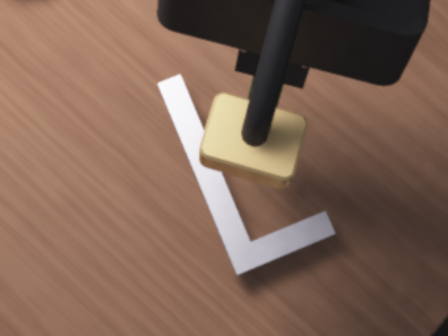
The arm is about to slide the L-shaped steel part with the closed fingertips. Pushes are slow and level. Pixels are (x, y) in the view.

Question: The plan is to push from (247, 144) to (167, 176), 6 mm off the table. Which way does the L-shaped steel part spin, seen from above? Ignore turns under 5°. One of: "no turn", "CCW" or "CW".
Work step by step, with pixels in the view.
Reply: In the view, it goes mostly left.
The center of mass is at (231, 192).
The push's line passes above the center of mass.
Pushing left, above the center of mass, turns it counterclockwise.
Answer: CCW
